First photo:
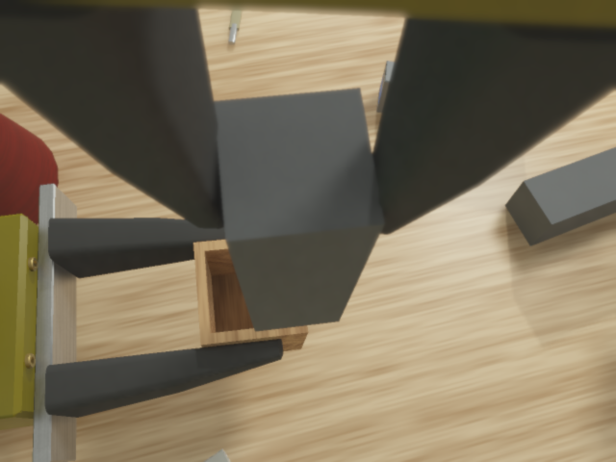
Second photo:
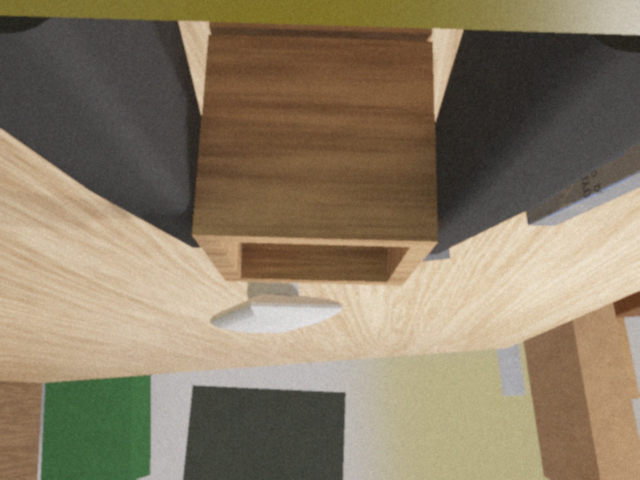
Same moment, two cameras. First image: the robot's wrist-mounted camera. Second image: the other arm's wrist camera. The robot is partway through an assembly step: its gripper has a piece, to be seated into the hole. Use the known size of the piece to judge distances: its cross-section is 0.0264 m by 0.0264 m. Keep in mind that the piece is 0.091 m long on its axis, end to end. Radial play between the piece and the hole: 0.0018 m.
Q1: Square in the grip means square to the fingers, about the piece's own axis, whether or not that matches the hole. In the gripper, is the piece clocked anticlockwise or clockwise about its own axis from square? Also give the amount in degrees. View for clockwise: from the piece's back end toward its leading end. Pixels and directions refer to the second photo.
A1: 9° anticlockwise
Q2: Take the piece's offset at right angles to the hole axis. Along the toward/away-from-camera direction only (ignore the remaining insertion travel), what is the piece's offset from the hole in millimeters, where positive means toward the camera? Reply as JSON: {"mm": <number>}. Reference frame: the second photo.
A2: {"mm": -13.4}
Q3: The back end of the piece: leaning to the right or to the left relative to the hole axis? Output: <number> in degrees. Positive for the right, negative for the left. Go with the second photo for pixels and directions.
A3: -1
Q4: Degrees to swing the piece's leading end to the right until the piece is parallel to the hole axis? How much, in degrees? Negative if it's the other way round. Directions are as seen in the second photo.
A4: -1
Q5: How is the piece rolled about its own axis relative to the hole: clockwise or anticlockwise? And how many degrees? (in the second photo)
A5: 0°
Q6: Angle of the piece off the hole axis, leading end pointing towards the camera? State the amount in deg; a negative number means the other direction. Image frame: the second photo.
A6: -3
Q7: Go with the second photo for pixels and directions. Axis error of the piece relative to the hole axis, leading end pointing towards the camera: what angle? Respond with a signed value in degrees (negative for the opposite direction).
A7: -3
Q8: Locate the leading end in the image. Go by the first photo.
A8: (292, 285)
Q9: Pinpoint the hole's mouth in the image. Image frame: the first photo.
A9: (249, 286)
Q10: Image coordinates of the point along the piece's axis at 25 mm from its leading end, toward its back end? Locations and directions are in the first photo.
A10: (293, 264)
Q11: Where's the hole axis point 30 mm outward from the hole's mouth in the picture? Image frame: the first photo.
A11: (248, 261)
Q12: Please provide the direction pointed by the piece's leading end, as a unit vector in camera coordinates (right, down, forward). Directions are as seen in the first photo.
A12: [-0.03, 0.32, 0.95]
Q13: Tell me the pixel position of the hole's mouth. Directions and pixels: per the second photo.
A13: (314, 264)
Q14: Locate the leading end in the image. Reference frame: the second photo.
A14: (273, 393)
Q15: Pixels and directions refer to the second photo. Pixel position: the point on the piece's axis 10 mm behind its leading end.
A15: (269, 447)
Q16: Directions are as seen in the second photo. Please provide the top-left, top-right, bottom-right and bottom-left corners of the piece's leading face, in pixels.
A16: (192, 385), (345, 392), (338, 399), (214, 393)
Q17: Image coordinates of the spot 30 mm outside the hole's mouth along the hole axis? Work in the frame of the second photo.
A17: (309, 438)
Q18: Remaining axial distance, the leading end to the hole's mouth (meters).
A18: 0.0227 m
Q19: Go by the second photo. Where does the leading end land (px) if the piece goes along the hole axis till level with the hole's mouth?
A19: (278, 277)
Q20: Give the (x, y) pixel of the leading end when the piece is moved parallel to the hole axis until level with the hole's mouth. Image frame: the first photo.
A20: (288, 302)
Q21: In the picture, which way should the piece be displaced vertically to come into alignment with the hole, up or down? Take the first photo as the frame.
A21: Up
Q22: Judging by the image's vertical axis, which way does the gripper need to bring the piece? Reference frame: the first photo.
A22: Up
